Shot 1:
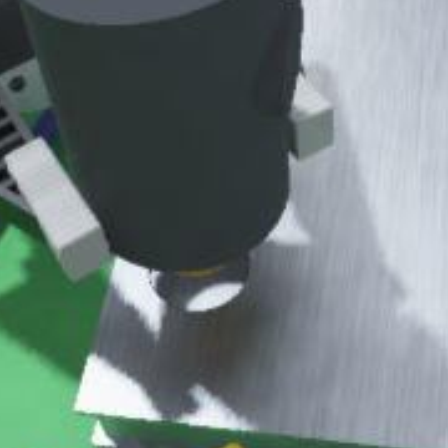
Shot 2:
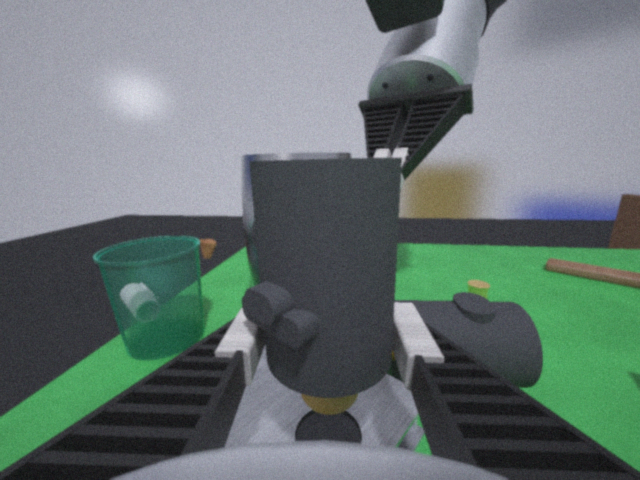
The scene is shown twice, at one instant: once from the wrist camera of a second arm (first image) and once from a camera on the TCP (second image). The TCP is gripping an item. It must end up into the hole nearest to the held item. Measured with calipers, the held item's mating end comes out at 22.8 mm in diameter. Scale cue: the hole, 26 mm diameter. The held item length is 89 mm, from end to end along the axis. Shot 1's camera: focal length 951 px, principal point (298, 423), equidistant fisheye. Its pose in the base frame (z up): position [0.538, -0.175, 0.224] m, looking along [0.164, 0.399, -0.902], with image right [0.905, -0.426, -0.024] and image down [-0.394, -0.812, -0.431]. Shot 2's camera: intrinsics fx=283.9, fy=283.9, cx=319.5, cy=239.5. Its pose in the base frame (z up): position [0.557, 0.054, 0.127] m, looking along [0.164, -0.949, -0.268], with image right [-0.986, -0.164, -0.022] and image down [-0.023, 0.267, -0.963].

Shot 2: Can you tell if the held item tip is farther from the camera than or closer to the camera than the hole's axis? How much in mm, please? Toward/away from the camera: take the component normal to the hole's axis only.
3.9 mm farther

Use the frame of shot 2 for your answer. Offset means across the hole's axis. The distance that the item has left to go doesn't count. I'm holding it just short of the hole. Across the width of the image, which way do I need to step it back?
To the left.

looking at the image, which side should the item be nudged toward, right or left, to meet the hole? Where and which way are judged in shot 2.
left

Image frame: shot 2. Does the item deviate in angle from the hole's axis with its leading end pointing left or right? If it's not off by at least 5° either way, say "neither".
neither

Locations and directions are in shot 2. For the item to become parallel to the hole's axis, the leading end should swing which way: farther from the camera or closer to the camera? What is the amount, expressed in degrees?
0°
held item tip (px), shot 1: (196, 239)
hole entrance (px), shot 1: (198, 267)
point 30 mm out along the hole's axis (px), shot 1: (184, 194)
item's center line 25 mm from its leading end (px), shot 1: (184, 173)
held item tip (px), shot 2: (329, 391)
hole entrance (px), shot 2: (328, 433)
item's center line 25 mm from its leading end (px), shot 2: (328, 336)
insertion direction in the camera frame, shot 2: [0.02, 0.96, 0.27]
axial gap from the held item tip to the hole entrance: 17.0 mm
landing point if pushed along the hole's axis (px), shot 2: (330, 424)
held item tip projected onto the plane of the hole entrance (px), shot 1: (203, 278)

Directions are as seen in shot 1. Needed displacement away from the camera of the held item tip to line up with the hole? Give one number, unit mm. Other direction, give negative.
3.9

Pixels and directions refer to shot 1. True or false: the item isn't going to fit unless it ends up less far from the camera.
False
